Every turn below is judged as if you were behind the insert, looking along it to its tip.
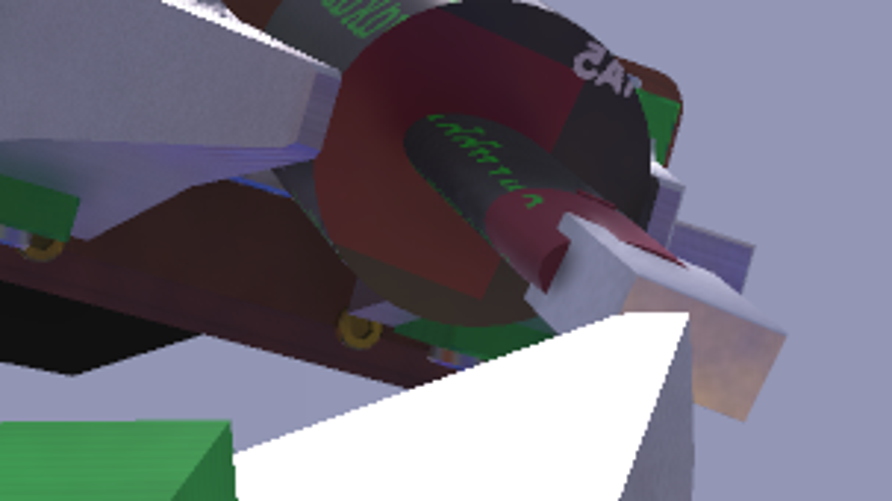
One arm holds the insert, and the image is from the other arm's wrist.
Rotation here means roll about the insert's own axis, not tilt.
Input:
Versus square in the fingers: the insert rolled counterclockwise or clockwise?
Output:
Counterclockwise
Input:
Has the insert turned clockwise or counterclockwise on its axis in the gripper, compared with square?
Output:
Counterclockwise
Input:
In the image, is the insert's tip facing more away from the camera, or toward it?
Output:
Toward
